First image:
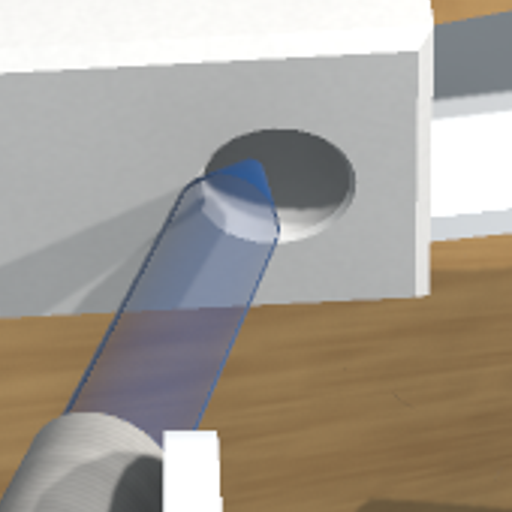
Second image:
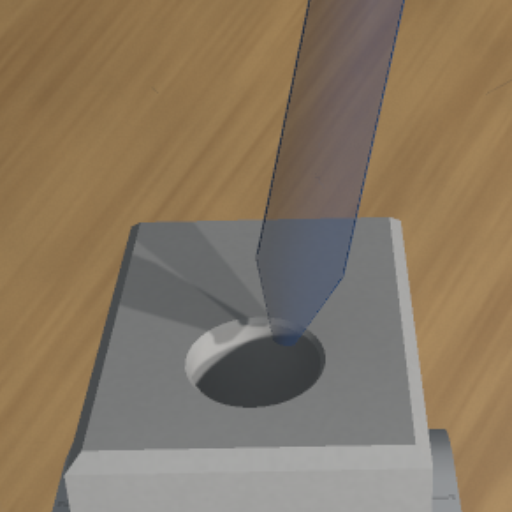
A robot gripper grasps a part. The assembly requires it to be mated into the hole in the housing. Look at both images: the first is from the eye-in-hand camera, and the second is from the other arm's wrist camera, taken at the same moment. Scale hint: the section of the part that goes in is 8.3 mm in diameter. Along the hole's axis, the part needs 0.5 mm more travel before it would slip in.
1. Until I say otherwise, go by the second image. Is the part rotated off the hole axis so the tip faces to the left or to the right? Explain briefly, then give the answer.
Tip at (283, 341)
30 mm back along its center line: (351, 23)
If it were straight, that would be at (269, 41)
The difference has a component of 87.4 px to the right
At about 11.89 px/mm, that's 87.4 / 11.89 = 7.4 mm
Its tail end leans asin(7.4 / 30) = 14° that way, so its tip points to the left
Answer: left
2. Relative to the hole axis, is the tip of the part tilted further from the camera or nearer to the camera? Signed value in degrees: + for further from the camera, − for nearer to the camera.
-16
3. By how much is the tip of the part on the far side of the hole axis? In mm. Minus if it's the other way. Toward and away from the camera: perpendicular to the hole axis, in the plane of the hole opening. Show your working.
The second image: tip at (283, 341), hole at (255, 359)
The first image: tip at (251, 170), hole at (276, 187)
Let g be the gap along the axis, d the offset away from the second image's camera, and s the offset to the right in the second image
s ≈ 2.7 mm
In the second image it looks 1.5 mm out along the axis: 0.78 g + 0.63 d - 0.01 s = 1.5
In the first image it looks -1.9 mm across the axis (right is positive): -1.0 d - 0.05 s = -1.9
Solving: g = 0.5 mm, d = 1.8 mm
Answer: 1.8
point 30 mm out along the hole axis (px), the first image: (299, 508)
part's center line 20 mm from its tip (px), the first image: (179, 318)
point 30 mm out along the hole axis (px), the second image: (236, 57)
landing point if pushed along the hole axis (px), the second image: (284, 346)
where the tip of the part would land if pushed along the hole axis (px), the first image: (250, 165)
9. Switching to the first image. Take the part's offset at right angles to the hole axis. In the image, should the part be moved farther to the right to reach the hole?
Yes
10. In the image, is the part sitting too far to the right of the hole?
No
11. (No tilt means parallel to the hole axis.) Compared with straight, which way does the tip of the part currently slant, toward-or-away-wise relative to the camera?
Away from the camera
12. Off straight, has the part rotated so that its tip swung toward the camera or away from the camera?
Away from the camera
